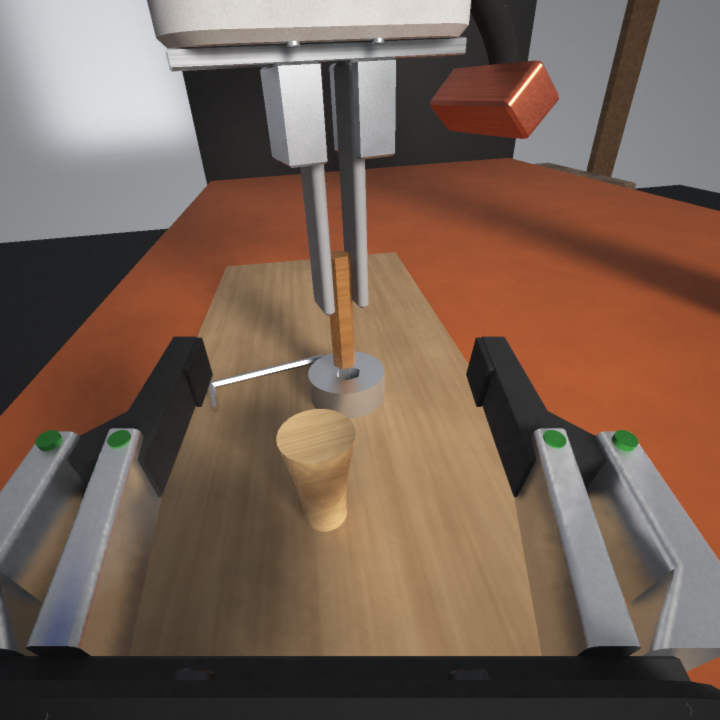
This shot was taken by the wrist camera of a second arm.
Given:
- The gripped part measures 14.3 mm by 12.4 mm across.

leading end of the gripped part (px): [344, 363]
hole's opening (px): [348, 373]
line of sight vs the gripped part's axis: 56°
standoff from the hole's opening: 4 mm
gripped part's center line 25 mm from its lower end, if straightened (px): [342, 328]
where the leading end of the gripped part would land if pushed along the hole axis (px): [345, 369]

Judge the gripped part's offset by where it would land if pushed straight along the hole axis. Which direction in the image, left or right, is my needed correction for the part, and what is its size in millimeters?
Right, 2 mm

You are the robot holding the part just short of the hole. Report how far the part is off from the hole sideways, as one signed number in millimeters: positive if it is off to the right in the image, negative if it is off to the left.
-2 mm

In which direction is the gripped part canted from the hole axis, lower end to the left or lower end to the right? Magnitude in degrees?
0°

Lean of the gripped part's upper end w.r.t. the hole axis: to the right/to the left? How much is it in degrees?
0°

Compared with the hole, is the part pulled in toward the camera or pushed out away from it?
Pushed out

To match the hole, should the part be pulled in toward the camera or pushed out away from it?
Pulled in
